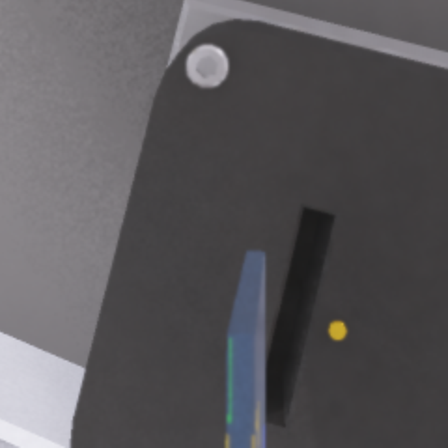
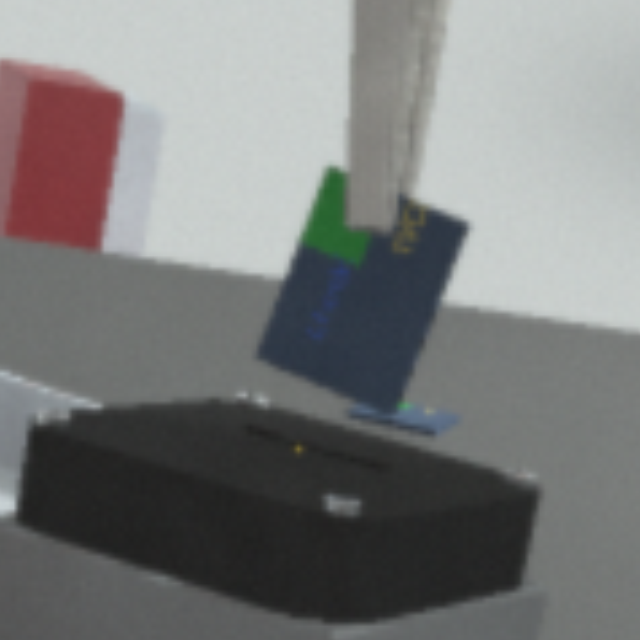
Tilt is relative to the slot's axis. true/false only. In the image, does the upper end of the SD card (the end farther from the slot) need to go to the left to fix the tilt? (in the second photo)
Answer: true

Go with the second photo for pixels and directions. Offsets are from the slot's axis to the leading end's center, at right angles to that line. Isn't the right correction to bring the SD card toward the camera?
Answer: Yes
